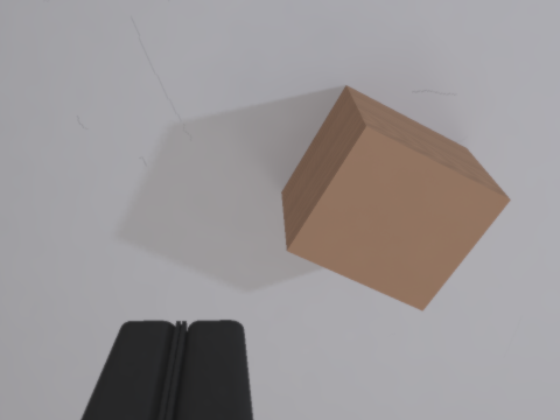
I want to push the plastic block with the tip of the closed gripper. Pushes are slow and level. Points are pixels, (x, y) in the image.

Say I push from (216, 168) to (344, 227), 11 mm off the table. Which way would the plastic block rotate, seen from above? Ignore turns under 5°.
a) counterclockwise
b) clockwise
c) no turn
a
